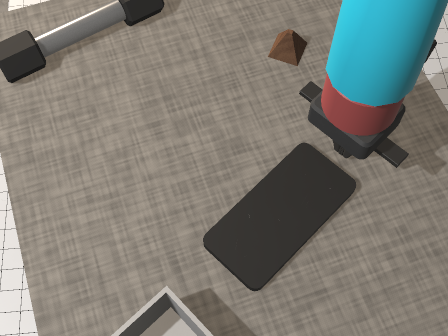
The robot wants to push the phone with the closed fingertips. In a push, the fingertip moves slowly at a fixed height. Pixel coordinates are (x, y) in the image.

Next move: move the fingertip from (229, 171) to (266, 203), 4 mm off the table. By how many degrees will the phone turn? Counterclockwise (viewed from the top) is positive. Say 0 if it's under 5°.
0
